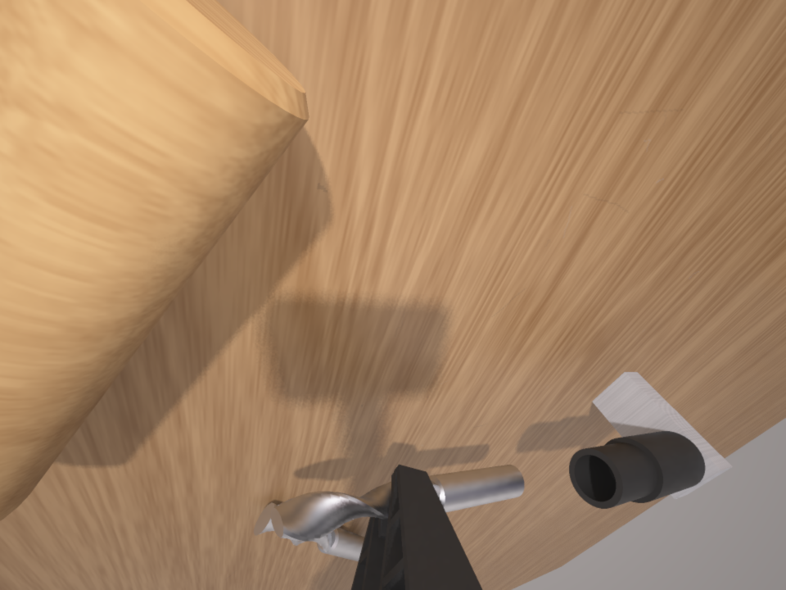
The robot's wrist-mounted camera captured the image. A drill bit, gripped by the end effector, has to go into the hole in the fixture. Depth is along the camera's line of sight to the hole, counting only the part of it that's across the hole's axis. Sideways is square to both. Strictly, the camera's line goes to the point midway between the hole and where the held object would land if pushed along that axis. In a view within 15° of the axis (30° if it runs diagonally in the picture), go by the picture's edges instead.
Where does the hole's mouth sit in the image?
(594, 477)
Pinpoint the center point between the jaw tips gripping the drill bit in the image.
(400, 484)
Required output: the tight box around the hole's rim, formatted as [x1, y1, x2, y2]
[574, 455, 616, 501]
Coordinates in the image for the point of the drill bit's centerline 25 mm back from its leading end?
(469, 488)
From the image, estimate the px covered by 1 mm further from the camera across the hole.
2.4
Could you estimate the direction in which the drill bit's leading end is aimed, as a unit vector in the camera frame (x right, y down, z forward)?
[0.83, 0.15, 0.53]
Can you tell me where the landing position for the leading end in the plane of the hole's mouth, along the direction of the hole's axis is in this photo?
(533, 476)
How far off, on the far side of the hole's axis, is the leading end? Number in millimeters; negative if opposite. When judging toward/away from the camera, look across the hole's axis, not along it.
27.0
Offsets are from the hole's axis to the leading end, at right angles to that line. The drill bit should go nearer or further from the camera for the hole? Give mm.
Nearer, 27.0 mm.
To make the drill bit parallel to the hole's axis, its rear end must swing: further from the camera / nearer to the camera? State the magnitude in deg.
further, 1 degree
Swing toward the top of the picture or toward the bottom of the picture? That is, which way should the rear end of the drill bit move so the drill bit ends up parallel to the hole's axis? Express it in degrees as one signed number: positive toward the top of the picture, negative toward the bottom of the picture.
-1
